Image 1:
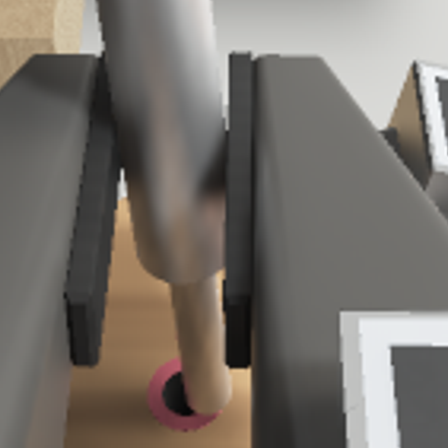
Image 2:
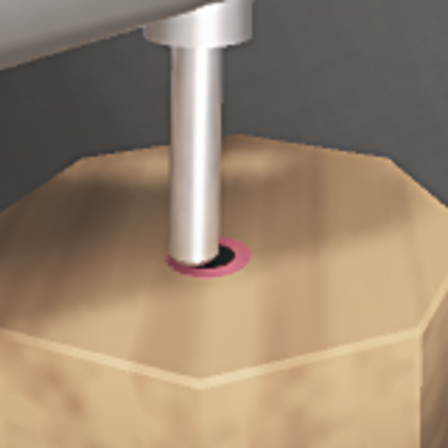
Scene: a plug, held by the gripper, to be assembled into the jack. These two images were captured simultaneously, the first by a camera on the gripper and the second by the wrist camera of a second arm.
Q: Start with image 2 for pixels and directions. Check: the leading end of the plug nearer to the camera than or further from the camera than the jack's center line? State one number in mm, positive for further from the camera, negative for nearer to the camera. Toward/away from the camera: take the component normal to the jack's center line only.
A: -1.9
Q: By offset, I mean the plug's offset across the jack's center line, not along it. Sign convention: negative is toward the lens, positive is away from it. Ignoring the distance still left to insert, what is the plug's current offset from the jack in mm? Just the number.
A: -1.9
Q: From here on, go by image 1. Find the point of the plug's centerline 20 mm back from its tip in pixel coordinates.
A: [184, 220]
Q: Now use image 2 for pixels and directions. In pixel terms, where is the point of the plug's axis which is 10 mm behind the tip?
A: [195, 134]
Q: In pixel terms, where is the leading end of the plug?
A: [193, 258]
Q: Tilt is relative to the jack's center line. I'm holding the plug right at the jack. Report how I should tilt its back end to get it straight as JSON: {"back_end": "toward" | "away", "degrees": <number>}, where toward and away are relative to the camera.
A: {"back_end": "toward", "degrees": 4}
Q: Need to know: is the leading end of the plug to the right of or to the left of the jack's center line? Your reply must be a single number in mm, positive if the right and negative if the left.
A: -1.3
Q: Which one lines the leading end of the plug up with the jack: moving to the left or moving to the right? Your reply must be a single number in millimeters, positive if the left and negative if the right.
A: -1.3
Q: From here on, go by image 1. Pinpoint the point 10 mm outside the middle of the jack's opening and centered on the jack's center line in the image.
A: [183, 310]
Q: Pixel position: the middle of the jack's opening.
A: [186, 392]
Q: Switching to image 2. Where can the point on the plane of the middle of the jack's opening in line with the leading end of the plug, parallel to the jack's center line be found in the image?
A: [193, 269]
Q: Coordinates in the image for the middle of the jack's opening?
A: [209, 256]
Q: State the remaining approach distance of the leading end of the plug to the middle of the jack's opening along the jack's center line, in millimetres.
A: 0.9 mm
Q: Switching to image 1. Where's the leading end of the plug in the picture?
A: [209, 397]
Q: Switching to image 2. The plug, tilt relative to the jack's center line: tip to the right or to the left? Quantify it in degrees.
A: 2° left
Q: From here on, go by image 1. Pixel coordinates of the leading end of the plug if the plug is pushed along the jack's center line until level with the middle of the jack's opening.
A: [209, 404]
